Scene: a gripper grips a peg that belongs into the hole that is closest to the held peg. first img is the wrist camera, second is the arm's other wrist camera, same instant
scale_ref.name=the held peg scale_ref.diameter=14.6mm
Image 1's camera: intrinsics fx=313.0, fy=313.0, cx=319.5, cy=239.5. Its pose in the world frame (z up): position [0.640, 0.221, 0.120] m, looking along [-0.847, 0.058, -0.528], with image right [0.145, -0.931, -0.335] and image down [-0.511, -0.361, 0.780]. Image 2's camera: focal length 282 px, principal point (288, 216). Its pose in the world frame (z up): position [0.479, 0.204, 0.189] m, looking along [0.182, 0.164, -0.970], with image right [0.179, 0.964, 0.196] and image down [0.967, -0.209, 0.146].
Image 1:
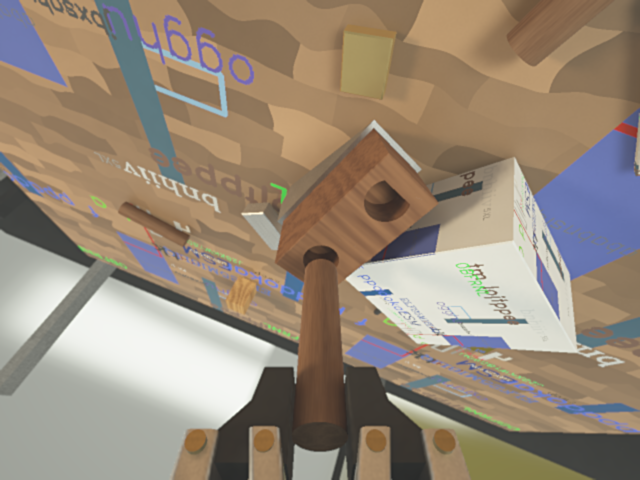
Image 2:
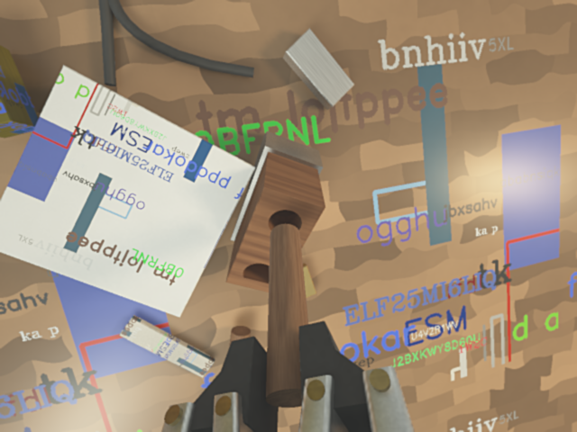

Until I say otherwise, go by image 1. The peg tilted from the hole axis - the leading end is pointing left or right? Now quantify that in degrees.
0°
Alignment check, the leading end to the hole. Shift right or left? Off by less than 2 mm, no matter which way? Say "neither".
neither
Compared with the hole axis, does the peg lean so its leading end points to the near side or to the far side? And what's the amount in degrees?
2° to the far side
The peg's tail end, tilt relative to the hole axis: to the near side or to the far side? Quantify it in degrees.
2° to the near side
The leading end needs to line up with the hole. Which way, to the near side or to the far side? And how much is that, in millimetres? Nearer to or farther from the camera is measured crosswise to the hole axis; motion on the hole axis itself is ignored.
0.1 mm to the far side
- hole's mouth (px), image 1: (320, 260)
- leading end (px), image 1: (321, 272)
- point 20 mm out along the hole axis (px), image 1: (320, 288)
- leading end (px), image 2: (285, 235)
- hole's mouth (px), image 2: (285, 223)
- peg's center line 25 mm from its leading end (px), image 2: (286, 275)
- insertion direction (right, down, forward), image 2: [-0.01, -0.59, 0.80]
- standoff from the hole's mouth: 9.2 mm
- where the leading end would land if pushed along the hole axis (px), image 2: (285, 223)
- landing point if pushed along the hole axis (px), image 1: (321, 260)
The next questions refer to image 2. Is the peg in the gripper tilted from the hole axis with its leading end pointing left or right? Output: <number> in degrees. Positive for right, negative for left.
-1
